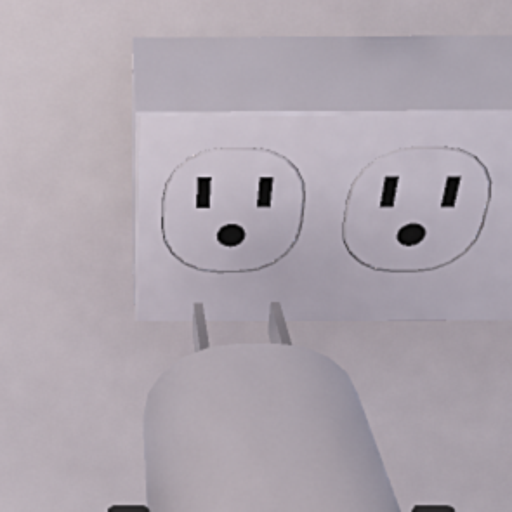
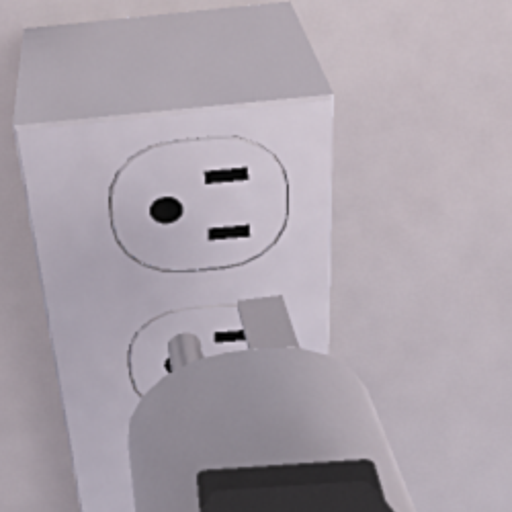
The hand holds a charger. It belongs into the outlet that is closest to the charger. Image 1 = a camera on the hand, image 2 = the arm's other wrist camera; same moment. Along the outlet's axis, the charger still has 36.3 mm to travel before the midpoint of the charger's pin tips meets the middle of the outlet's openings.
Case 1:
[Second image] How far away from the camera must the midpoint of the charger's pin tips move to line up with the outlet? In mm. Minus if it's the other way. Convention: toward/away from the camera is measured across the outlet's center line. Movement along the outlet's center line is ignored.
4.6

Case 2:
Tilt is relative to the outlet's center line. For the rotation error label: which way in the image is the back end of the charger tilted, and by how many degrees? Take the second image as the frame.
Right, 3°

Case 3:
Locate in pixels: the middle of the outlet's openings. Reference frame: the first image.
(232, 212)

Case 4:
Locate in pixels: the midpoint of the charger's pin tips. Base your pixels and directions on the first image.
(233, 339)

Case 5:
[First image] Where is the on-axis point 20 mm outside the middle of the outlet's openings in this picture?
(246, 275)

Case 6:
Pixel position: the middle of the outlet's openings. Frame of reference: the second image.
(199, 207)

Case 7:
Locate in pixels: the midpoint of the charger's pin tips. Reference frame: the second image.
(224, 337)

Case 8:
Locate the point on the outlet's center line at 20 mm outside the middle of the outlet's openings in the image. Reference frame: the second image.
(213, 283)

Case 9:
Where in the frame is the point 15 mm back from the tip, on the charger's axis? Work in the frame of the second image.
(245, 422)

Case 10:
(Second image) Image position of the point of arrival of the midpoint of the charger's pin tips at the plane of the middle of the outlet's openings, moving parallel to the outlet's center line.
(196, 186)

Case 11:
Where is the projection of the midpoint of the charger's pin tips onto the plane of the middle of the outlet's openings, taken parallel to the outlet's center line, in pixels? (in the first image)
(211, 213)
